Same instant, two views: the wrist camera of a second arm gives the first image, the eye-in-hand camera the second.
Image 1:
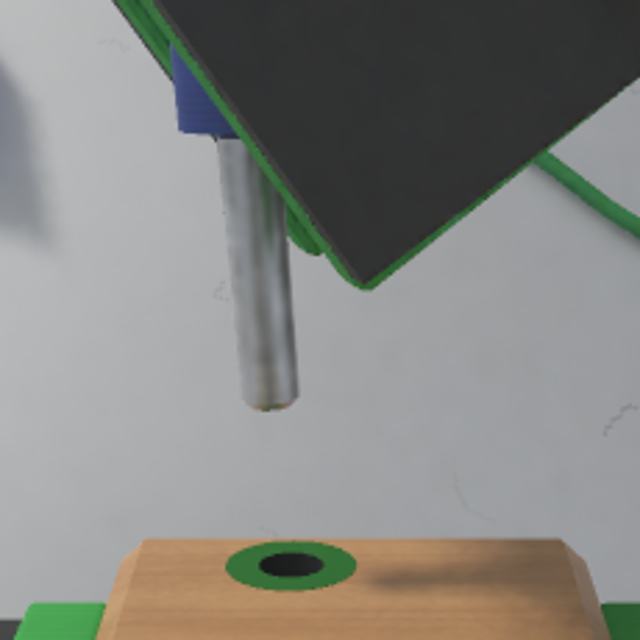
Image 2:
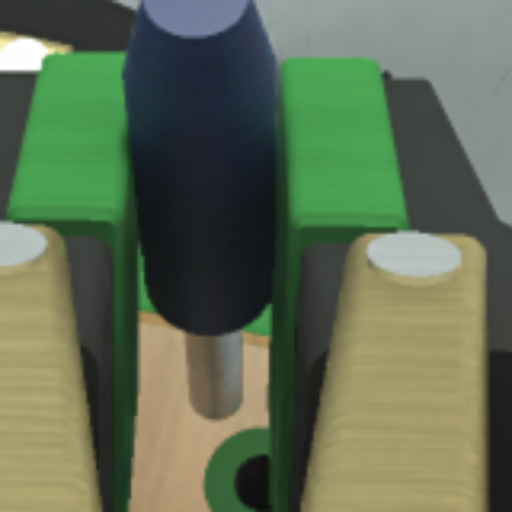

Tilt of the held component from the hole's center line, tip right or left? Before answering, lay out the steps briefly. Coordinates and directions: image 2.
Tip at (216, 398)
30 mm back along its center line: (205, 179)
If it were straight, that would be at (187, 205)
The difference has a component of 20.8 px right
At about 16.7 px/mm, that's 20.8 / 16.7 = 1.2 mm
Its rear end leans asin(1.2 / 30) = 2° that way, so its tip points left
Final answer: Left
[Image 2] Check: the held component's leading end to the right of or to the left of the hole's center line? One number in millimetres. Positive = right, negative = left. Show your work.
Tip at (216, 398), hole at (263, 483)
Gap along the axis ≈ 12.8 mm
Pushed straight in, it lands at (226, 461)
Its miss has a component of 34.7 px left
Scale that way ≈ 12.82 px/mm
Offset = 34.7 / 12.82 = 2.7 mm
Final answer: -2.7
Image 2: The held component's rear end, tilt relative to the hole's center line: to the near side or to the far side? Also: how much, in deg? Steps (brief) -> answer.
If it were straight, the held component would be seen about 23° from end-on
It's seen about 26° from end-on
Its rear end leans 26 - 23 = 3° to the far side, so its tip points to the near side
Final answer: Far side, 3°
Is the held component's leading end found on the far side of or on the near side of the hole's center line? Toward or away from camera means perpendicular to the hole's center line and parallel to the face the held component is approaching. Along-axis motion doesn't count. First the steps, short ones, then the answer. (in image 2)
Image 2: tip at (216, 398), hole at (263, 483)
Image 1: tip at (271, 405), hole at (291, 565)
Let g be the gap along the axis, d the offset away from image 2's camera, and s the offset to the right in image 2
s ≈ -2.7 mm
In image 2 it looks 6.3 mm out along the axis: 0.34 g + 0.94 d + 0.02 s = 6.3
In image 1 it looks 10.6 mm out along the axis: 0.92 g - 0.12 d + 0.36 s = 10.6
Solving: g = 12.9 mm, d = 2.1 mm
Final answer: Far side
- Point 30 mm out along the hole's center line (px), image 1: (285, 129)
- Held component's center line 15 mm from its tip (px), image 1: (251, 173)
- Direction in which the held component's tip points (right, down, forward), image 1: [0.08, 0.91, 0.41]
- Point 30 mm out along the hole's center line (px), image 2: (246, 322)
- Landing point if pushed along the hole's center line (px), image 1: (274, 583)
